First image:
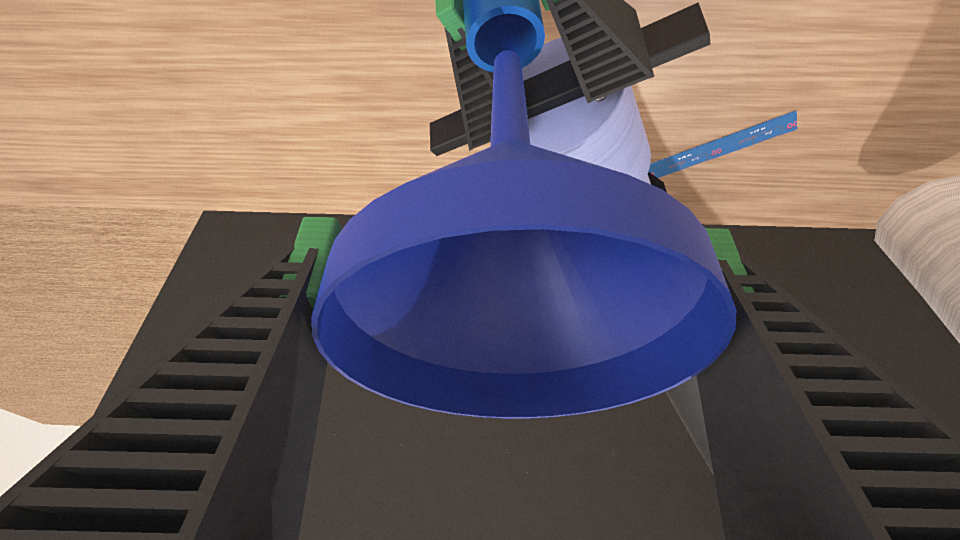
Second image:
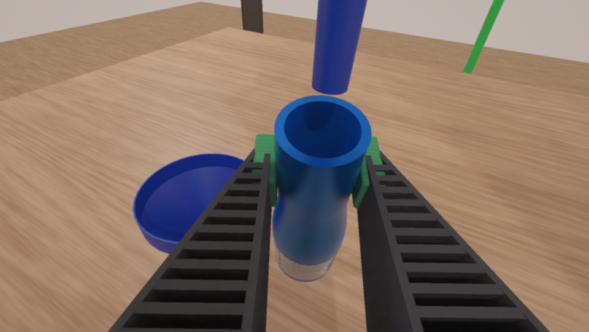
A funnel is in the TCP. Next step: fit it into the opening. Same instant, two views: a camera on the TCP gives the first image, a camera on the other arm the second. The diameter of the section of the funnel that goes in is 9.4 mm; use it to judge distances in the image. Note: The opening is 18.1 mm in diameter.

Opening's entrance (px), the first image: [505, 42]
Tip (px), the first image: [507, 63]
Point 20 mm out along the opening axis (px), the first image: [512, 96]
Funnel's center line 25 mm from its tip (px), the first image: [509, 119]
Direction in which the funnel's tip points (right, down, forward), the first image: [0.02, -0.81, 0.58]
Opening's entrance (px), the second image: [322, 127]
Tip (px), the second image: [329, 86]
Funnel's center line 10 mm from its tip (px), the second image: [337, 34]
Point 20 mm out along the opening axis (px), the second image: [334, 46]
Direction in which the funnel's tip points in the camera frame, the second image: [-0.06, 0.76, 0.64]
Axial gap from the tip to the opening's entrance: 1.01 cm
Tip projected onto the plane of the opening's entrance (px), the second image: [324, 121]
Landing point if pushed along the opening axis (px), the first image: [504, 37]
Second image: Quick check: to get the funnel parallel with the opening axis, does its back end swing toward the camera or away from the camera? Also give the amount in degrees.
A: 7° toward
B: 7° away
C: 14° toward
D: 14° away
C
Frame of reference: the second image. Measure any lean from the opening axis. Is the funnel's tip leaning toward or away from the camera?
It's leaning toward the camera.
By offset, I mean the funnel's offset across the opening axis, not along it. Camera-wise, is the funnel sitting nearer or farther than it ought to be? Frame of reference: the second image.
farther
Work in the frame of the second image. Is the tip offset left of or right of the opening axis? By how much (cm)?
Right, 0.02 cm
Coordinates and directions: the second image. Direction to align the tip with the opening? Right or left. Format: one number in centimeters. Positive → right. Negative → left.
-0.02
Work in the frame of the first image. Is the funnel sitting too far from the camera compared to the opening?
No
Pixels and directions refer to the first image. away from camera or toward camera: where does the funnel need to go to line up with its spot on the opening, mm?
away from camera, 1.8 mm
